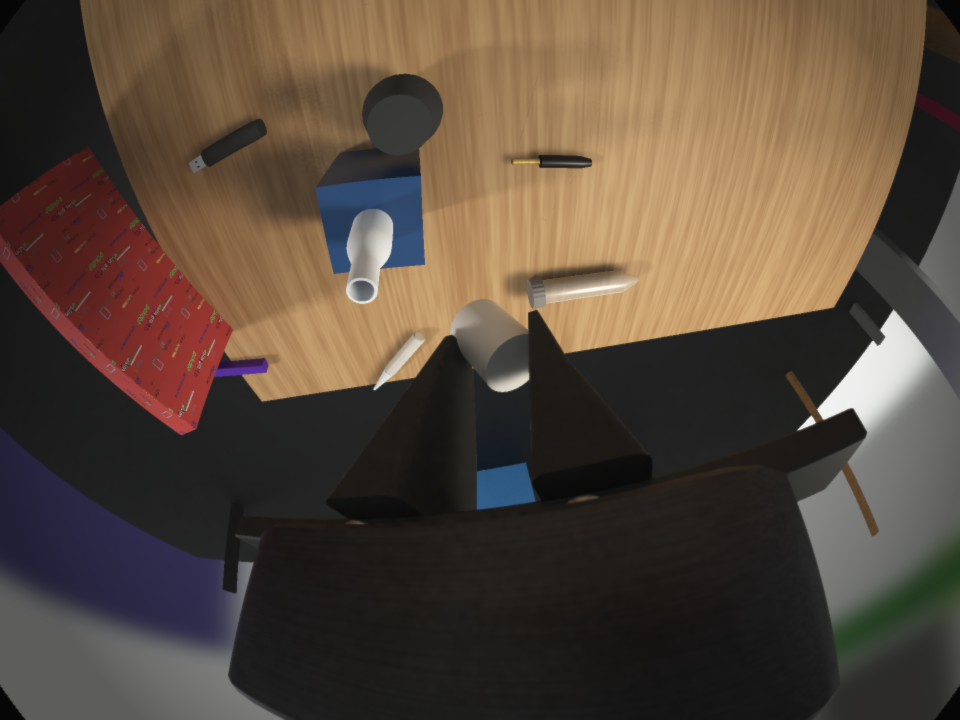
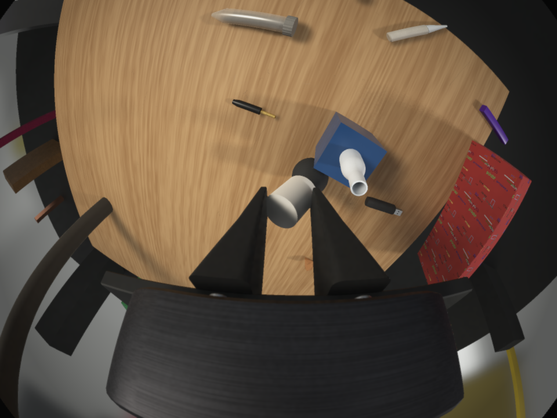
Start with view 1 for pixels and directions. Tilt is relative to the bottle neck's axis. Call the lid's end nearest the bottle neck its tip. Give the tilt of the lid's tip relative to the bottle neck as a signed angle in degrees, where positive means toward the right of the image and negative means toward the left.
-18°
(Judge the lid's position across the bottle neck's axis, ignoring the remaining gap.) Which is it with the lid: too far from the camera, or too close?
Too close to the camera, 7.1 mm.
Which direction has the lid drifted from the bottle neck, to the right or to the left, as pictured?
It has drifted to the right.
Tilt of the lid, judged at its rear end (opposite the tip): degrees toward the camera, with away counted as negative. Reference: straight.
11°
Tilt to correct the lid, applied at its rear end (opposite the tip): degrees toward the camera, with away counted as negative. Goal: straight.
-11°
